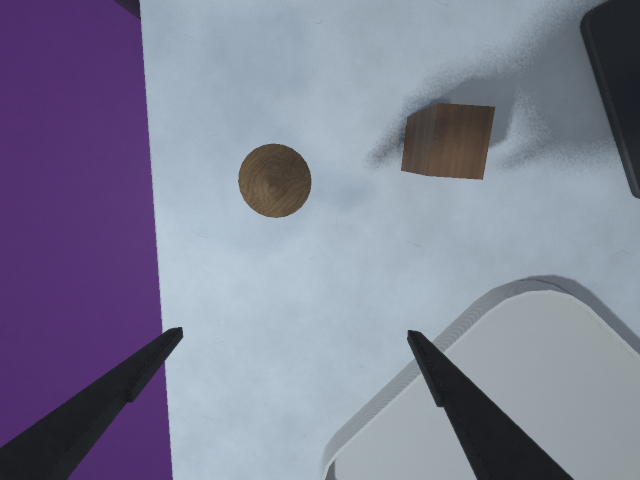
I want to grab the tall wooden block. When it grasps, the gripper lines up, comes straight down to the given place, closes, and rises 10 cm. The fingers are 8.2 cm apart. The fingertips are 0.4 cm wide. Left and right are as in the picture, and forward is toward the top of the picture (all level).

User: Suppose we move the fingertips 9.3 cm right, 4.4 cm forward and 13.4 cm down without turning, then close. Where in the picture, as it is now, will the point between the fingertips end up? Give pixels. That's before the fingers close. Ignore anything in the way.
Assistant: [440, 183]

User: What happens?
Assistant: The fingers miss it, and close on air.

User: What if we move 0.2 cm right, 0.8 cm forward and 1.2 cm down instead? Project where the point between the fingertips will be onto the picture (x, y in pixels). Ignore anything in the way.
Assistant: [302, 299]

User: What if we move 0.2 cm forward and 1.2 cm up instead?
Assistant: [292, 344]

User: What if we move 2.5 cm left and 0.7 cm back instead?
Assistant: [226, 350]

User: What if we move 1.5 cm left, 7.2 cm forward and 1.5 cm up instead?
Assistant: [232, 124]
